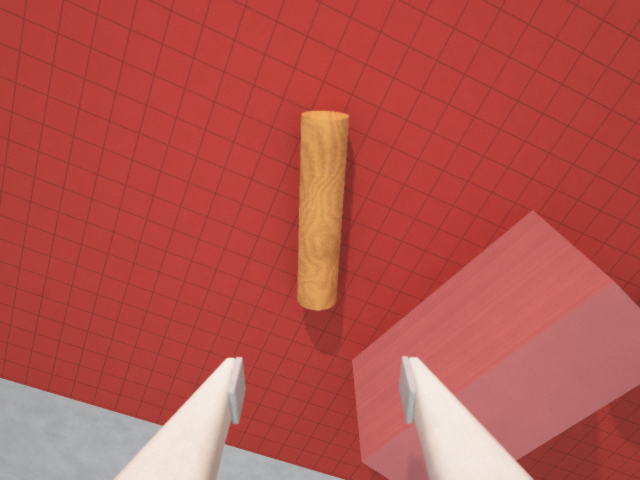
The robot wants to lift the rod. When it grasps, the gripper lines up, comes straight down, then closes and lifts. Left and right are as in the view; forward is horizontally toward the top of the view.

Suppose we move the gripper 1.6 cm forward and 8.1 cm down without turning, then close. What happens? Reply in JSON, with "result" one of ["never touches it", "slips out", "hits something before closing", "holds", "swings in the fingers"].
{"result": "slips out"}
